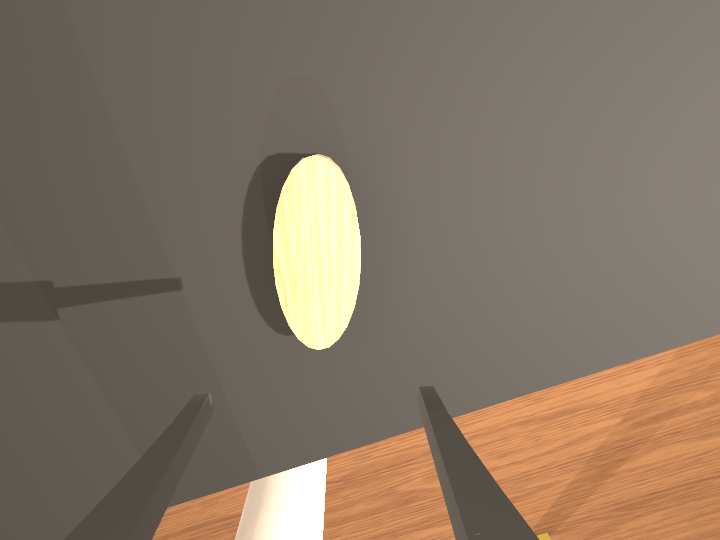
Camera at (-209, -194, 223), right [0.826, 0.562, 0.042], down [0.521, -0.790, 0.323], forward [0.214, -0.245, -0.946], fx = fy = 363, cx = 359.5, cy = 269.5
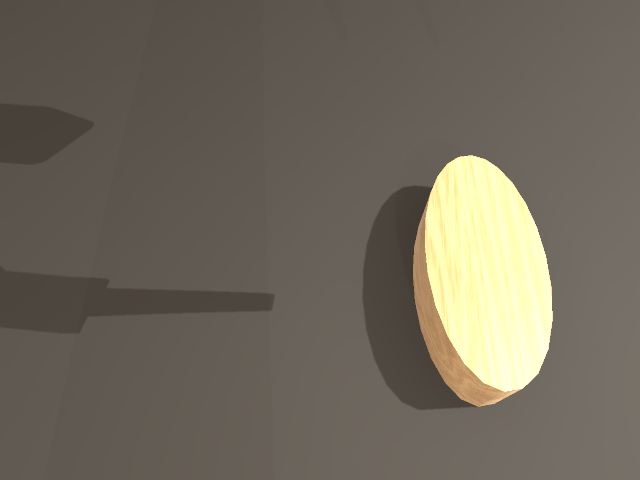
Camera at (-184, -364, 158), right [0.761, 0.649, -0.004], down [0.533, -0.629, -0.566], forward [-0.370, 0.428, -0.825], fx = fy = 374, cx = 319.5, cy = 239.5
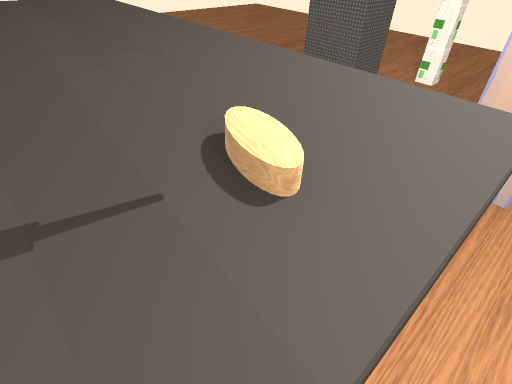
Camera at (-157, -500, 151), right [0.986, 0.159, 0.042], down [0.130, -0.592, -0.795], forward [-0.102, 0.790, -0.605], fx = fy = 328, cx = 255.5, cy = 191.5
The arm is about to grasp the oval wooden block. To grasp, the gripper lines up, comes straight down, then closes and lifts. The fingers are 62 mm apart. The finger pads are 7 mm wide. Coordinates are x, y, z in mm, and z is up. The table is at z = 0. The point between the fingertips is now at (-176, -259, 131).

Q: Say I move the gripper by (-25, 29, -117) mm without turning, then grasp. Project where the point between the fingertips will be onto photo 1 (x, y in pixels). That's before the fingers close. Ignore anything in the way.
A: (321, 209)

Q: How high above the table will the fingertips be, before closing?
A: 14 mm

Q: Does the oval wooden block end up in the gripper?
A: Yes

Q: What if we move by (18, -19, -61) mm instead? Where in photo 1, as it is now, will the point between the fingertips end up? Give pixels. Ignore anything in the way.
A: (336, 358)
